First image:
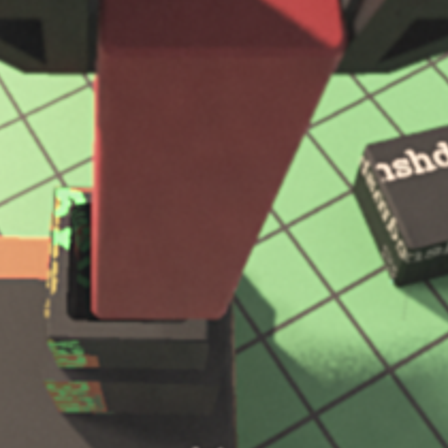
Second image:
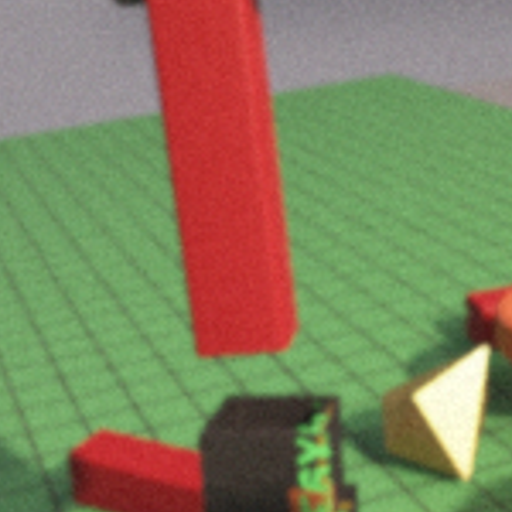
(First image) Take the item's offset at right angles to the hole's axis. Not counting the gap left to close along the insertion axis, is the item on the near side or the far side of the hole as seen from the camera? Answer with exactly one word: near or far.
near
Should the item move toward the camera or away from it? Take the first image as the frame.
away
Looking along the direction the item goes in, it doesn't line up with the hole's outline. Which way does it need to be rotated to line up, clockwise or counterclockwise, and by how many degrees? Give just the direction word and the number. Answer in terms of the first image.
clockwise 2
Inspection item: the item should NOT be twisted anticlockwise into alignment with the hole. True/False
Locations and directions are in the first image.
True
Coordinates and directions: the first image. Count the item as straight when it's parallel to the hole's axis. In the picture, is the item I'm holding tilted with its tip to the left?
Yes
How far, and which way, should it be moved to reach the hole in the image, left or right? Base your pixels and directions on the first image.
3 mm left
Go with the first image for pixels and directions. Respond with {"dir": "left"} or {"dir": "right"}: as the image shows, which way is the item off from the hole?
{"dir": "right"}
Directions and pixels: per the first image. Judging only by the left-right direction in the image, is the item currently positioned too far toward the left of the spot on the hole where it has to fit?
No
